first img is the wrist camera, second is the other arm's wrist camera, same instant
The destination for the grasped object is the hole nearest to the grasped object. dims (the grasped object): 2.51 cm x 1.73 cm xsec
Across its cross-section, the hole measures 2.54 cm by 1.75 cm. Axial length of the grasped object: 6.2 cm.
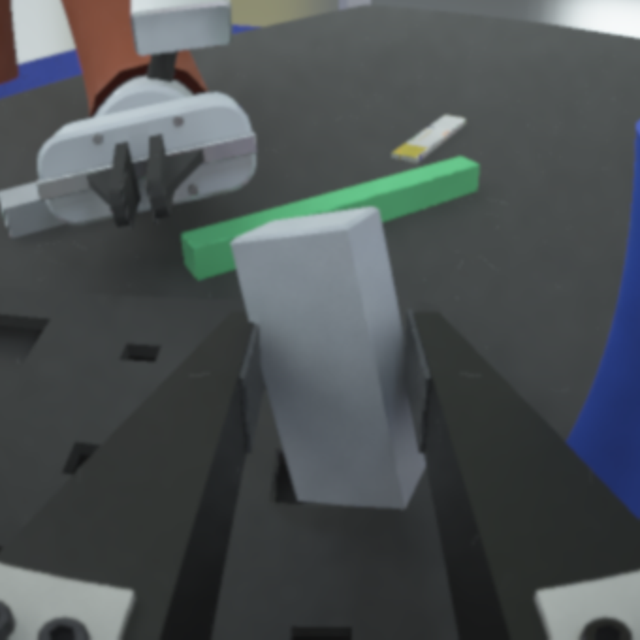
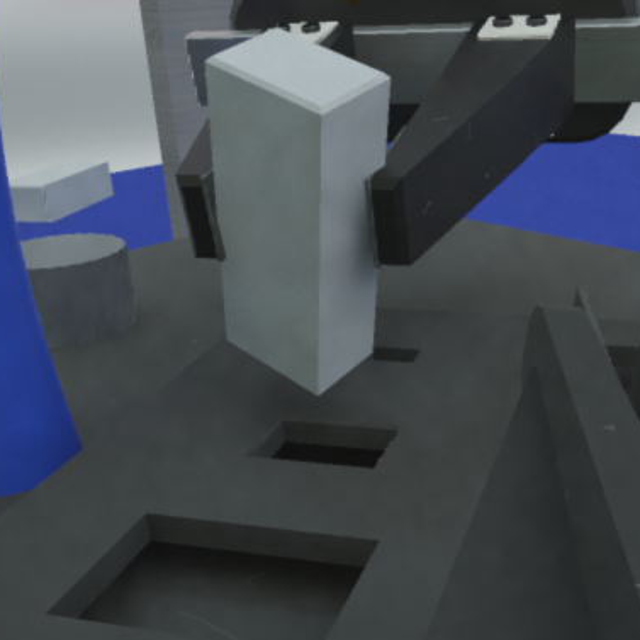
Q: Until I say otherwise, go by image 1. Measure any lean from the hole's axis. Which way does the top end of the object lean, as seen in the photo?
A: Left
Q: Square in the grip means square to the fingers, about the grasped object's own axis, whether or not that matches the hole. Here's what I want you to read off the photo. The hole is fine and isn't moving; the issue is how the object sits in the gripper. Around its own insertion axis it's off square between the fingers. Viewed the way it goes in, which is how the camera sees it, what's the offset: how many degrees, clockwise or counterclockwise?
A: 23 degrees clockwise
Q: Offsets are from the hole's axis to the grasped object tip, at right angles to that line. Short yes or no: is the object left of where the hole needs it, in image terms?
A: No
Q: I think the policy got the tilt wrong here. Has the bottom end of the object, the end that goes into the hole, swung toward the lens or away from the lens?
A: toward
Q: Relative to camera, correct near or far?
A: Far
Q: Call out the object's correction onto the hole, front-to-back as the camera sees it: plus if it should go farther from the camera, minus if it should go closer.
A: +13.4 mm
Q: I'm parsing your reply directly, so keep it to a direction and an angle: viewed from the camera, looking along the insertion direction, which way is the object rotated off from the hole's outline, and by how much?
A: clockwise 21°
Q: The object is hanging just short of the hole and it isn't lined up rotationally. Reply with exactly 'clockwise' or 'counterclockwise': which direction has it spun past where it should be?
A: clockwise
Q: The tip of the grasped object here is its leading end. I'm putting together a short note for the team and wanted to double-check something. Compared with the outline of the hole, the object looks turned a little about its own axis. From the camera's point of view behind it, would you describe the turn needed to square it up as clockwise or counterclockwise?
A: Counterclockwise
